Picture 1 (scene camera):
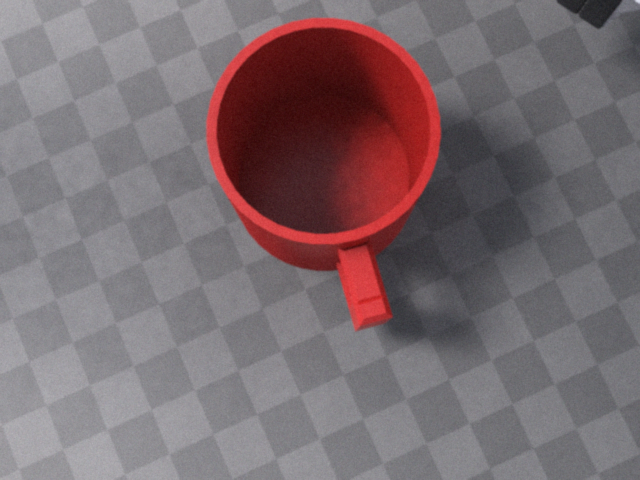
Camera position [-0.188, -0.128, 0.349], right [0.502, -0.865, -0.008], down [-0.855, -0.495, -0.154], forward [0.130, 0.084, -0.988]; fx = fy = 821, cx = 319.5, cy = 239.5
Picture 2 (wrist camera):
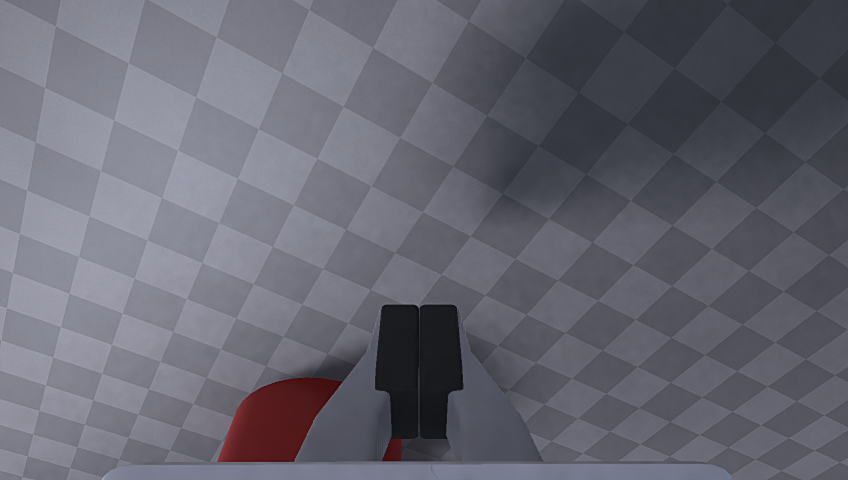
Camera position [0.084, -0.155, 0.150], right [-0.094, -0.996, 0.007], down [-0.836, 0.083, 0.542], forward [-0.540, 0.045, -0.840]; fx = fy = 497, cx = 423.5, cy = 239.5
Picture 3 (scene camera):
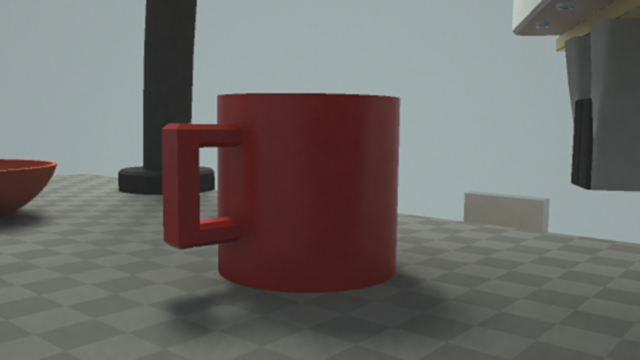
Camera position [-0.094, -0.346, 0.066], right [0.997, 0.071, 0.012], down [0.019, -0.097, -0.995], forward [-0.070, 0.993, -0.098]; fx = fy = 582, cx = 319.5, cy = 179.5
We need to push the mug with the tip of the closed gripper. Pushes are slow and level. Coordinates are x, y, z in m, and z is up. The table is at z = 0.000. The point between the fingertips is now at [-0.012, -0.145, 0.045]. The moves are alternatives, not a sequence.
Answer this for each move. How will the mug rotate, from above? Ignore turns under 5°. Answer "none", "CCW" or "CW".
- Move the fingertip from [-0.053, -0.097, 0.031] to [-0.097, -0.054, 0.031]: CCW
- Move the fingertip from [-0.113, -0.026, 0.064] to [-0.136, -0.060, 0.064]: CCW
